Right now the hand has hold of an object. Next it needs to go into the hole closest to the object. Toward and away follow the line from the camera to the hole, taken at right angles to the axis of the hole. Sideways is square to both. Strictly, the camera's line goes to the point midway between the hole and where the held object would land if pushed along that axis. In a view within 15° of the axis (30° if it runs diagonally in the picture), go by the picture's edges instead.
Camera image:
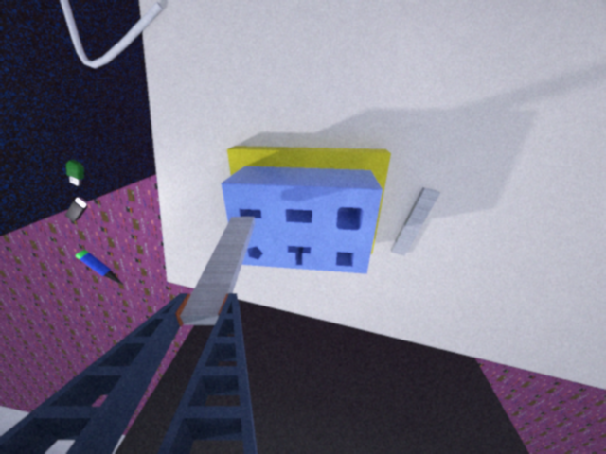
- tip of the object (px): x=243, y=220
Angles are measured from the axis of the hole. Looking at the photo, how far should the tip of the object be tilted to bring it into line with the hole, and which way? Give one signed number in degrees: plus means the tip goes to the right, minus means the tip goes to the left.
8°
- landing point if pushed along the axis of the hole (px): x=251, y=209
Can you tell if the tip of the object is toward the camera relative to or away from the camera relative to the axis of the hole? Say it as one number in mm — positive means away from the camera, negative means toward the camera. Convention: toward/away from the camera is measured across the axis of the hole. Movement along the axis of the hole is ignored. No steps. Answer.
-5.0
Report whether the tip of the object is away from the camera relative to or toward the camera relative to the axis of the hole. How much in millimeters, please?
5.0 mm toward
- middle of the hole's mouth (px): x=250, y=213
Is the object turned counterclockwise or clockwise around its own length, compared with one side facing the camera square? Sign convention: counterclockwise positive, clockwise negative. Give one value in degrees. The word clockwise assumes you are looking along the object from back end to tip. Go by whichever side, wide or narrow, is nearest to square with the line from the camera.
+27
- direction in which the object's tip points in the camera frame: [0.00, -0.55, 0.83]
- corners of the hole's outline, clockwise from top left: x=238, y=208, x=260, y=209, x=261, y=218, x=240, y=217
